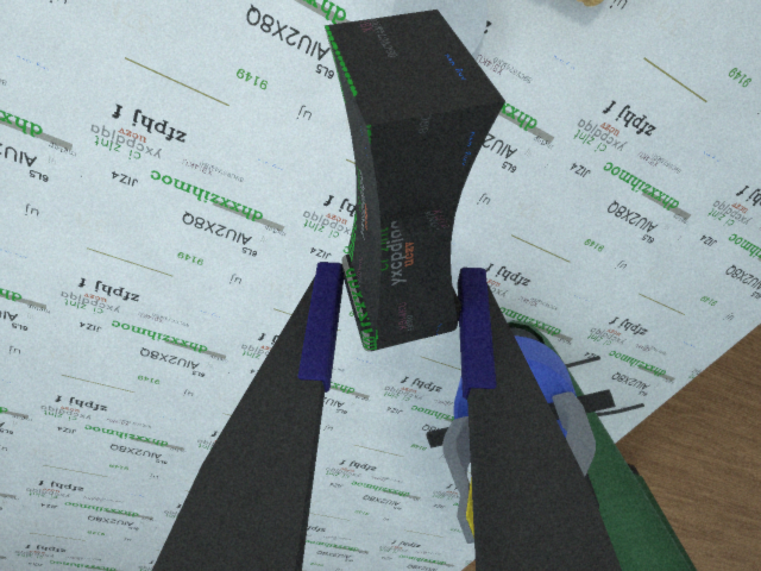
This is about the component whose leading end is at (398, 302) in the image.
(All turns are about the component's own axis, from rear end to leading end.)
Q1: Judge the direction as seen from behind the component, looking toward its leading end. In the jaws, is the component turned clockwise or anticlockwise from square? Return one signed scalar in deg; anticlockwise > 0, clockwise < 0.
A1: 19
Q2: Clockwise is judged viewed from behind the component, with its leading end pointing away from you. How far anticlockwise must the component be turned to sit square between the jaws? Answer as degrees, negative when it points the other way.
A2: -19
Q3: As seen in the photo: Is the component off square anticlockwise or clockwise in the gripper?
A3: anticlockwise
